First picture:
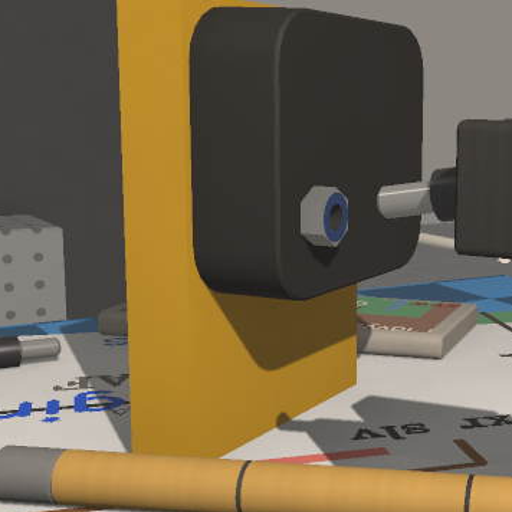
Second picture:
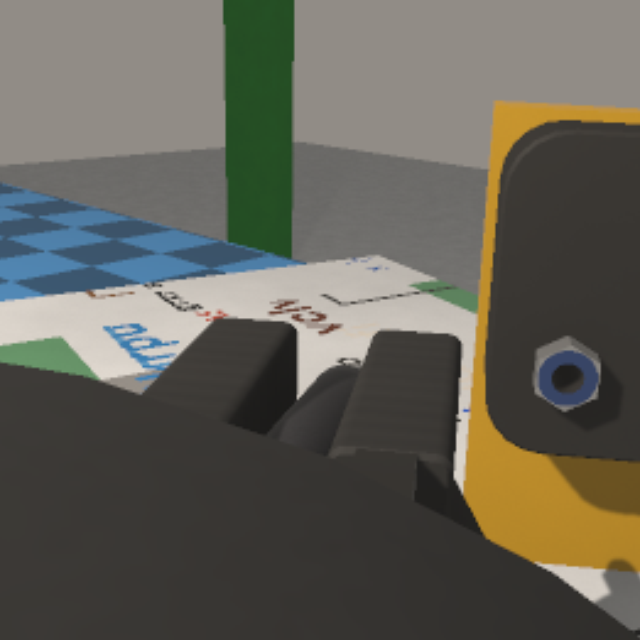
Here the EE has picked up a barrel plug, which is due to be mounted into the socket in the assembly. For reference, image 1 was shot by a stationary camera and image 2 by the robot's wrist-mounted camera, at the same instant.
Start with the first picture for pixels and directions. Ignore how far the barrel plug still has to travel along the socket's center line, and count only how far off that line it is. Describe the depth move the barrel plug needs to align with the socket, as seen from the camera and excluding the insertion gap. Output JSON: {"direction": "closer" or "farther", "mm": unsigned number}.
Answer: {"direction": "farther", "mm": 34.8}
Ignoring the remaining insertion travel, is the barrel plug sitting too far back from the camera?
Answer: No.
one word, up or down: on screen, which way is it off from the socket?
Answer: up
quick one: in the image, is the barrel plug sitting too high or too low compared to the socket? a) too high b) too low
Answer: a
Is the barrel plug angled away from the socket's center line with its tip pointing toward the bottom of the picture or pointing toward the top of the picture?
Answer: down
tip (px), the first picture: (381, 202)
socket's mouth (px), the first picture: (336, 217)
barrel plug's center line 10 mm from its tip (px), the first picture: (435, 196)
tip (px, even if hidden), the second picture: (355, 380)
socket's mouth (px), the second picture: (567, 378)
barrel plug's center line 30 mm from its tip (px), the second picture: (318, 437)
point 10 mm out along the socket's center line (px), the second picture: (573, 401)
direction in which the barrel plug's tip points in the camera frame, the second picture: [0.08, -0.13, 0.99]
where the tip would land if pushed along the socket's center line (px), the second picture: (377, 322)
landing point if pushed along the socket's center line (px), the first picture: (243, 192)
